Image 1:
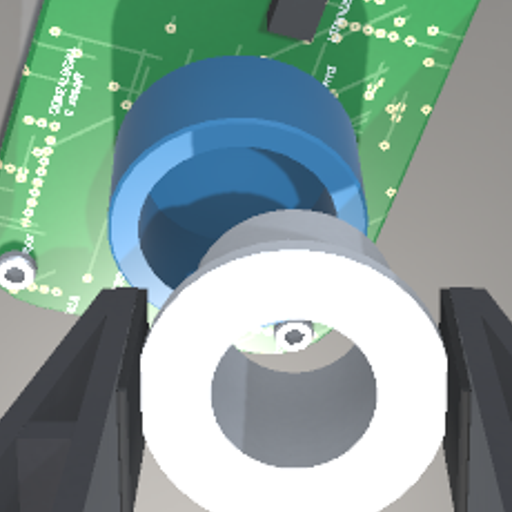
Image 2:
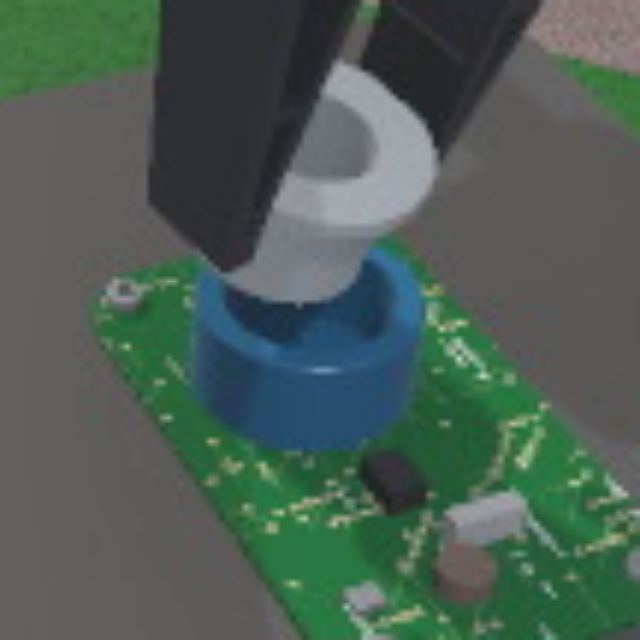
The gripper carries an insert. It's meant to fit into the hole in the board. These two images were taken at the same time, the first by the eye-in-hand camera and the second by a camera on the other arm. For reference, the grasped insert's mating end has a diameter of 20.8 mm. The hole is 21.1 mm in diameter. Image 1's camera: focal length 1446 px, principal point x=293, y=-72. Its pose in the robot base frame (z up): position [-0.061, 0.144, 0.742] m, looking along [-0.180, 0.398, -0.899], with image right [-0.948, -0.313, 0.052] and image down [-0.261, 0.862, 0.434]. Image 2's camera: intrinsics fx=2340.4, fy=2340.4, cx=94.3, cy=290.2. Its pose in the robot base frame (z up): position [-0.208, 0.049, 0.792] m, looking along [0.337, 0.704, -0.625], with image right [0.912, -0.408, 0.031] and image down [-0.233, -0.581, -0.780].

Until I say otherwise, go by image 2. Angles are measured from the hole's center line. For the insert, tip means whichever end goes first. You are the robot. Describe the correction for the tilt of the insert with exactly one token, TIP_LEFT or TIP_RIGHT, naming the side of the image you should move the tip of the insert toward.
TIP_RIGHT
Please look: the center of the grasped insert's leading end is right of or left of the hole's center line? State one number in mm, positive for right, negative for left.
-4.8
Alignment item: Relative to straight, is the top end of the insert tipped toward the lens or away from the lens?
The top end is tipped 6° toward the lens.
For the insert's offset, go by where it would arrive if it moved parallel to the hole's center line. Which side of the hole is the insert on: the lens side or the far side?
the lens side
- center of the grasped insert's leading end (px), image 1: x=293, y=305
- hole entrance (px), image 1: x=238, y=230
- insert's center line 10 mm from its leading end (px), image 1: x=293, y=357
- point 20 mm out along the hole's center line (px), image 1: x=242, y=363
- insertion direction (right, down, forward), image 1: [-0.05, -0.43, 0.90]
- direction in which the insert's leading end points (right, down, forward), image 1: [0.00, -0.23, 0.97]
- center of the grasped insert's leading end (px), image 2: x=275, y=237
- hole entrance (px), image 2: x=310, y=294
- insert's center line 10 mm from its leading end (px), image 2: x=298, y=175
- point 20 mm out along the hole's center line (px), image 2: x=325, y=157
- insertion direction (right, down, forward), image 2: [-0.03, 0.78, 0.63]
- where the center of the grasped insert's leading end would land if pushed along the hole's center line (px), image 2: x=268, y=305
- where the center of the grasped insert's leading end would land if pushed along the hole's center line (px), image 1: x=288, y=242
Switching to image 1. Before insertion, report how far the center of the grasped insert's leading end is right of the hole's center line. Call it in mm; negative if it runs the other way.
5.3
